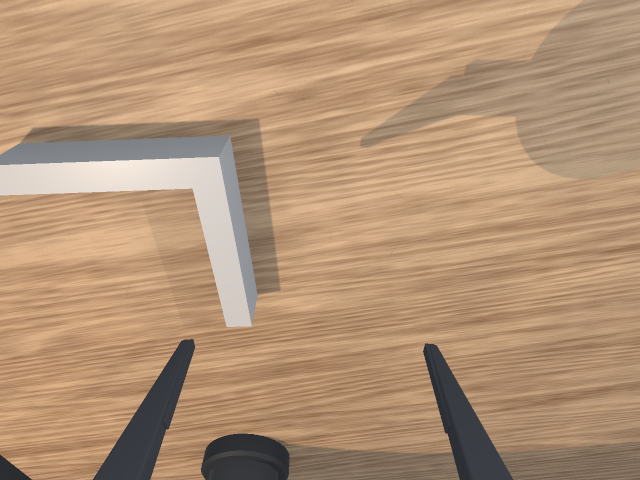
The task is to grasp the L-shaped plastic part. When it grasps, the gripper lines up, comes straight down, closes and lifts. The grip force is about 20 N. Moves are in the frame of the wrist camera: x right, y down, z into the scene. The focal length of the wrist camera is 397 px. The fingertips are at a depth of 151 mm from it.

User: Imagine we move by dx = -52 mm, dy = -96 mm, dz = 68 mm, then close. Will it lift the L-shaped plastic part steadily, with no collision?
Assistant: No

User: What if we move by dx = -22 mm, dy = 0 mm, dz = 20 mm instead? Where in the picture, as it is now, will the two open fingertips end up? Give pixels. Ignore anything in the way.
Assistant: [158, 331] and [362, 334]

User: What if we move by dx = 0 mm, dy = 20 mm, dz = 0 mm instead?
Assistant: [194, 394] and [423, 398]
